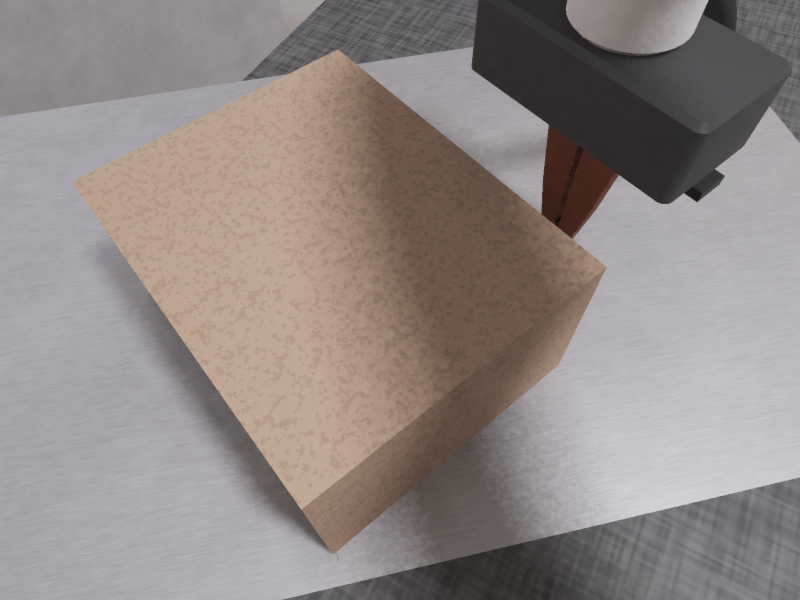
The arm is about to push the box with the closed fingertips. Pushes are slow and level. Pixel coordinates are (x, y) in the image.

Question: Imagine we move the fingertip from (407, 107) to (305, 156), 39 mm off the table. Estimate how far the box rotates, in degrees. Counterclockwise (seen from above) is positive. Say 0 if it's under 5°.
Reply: 13
